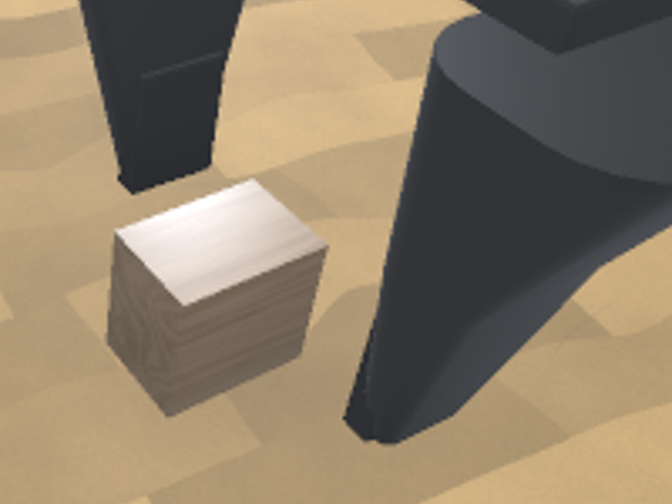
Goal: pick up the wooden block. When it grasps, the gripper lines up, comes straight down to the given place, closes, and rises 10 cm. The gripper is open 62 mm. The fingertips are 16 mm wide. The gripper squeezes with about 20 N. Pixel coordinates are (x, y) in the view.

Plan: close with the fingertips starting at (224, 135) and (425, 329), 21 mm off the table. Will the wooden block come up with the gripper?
No.
